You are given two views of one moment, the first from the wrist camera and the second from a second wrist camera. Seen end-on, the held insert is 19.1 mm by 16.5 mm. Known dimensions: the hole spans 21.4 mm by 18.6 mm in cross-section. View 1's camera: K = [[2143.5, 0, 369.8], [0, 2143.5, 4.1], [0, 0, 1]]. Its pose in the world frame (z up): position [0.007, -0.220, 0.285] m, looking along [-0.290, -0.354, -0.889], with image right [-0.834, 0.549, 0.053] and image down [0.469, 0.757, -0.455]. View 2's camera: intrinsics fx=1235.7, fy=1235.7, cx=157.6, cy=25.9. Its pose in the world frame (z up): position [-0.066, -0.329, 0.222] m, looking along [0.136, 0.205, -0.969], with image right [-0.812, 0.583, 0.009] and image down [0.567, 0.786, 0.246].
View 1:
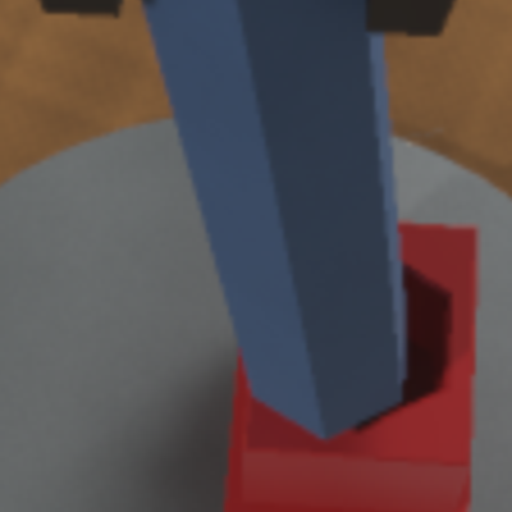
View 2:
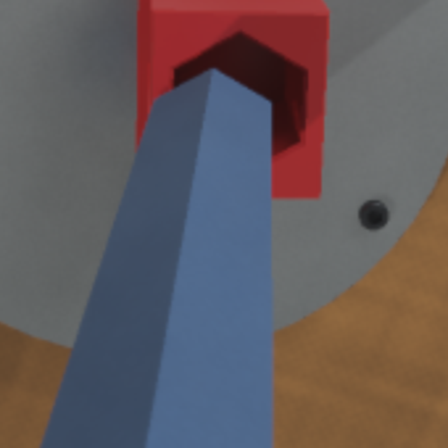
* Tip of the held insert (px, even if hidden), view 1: [330, 359]
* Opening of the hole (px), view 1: [363, 335]
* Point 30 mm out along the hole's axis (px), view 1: [379, 239]
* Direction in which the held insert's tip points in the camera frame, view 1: [0.04, 0.48, 0.88]
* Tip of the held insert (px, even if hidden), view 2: [212, 131]
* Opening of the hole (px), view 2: [237, 107]
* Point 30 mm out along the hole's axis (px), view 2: [255, 185]
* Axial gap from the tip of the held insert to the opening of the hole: 1.0 mm
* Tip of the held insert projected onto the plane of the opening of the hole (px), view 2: [211, 129]
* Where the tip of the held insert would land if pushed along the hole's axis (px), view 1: [329, 361]
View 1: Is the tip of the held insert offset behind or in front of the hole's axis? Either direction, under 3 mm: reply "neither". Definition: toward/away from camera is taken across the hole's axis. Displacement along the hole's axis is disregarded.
In front
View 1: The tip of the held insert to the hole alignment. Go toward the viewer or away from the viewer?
Away
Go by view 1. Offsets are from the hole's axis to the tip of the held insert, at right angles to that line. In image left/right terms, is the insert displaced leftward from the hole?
Yes
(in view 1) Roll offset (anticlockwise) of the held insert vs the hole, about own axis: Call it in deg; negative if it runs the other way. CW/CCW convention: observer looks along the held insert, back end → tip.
1
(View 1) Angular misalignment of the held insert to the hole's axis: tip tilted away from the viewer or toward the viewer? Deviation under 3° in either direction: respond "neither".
neither
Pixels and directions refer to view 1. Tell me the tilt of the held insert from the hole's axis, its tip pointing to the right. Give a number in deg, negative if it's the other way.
6
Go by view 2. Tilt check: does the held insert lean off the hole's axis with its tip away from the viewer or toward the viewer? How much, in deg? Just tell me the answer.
3° away
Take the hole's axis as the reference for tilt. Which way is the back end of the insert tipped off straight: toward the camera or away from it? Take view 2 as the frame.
The back end is tipped toward the camera.
